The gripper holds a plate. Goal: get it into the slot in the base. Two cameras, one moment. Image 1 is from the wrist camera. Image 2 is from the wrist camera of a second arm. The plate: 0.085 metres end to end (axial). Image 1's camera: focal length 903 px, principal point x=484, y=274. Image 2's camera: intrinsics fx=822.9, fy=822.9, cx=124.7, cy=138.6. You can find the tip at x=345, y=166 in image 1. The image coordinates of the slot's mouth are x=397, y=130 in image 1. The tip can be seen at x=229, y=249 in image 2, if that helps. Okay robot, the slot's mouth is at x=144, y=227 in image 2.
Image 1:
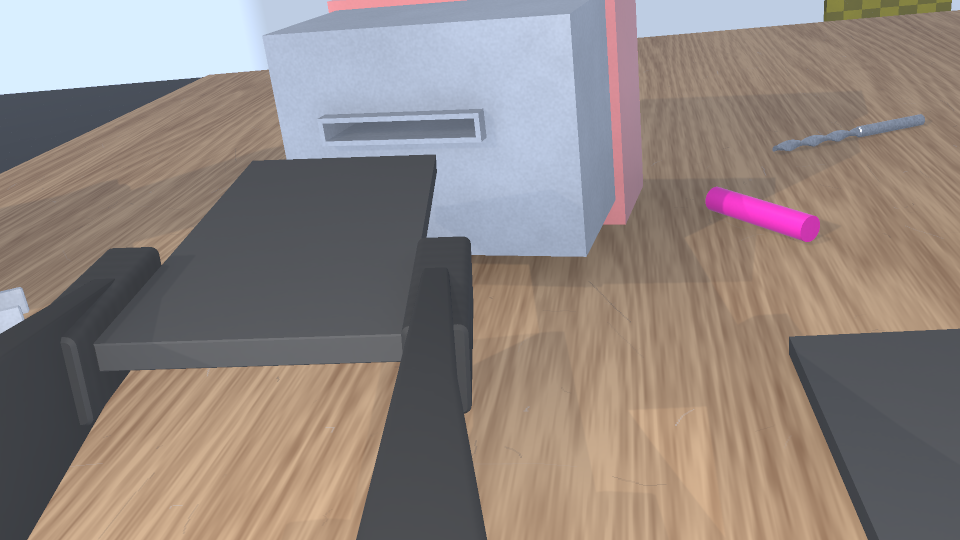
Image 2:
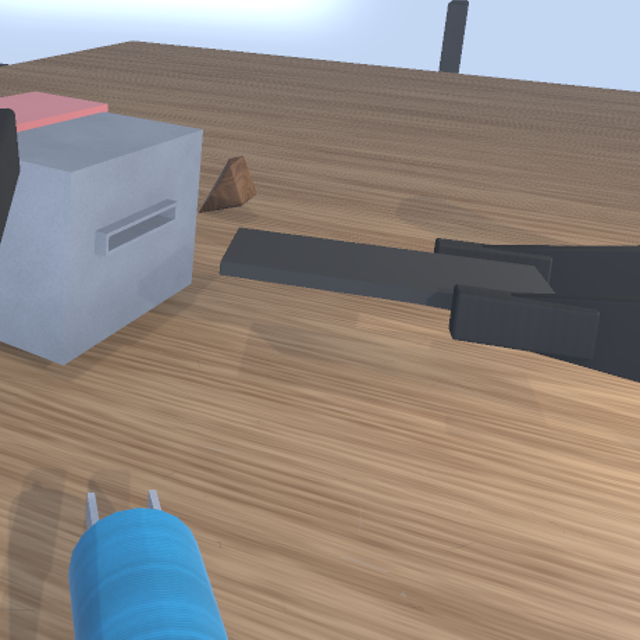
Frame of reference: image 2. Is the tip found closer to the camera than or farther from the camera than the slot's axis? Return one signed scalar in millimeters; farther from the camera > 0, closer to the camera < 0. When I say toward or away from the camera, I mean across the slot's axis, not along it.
0.0
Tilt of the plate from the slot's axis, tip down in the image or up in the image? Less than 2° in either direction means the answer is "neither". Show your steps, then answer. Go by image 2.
Tip at x=229, y=249
50 mm back along its center line: x=411, y=274
If it were straight, that would be at x=405, y=294
The difference has a component of 22.0 px up in the image
At about 3.77 px/mm, that's 22.0 / 3.77 = 5.8 mm
Its tail end leans asin(5.8 / 50) = 7° that way, so its tip points down in the image
Final answer: down
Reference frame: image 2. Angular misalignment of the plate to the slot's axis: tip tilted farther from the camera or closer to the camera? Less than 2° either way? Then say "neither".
closer
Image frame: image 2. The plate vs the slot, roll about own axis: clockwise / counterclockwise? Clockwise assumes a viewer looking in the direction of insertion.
clockwise
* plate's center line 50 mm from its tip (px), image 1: x=301, y=251
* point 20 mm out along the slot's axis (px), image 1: x=362, y=154
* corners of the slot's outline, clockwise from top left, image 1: x=322, y=123, x=473, y=118, x=475, y=137, x=325, y=141
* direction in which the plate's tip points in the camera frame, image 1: [0.00, -0.38, 0.92]
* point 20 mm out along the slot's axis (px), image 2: x=201, y=242
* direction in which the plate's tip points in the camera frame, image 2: [-0.96, -0.10, 0.25]
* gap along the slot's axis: 29.1 mm
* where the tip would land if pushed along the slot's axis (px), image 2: x=144, y=227
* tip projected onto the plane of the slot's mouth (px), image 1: x=397, y=129
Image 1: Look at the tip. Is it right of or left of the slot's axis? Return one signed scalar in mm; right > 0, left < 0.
0.0
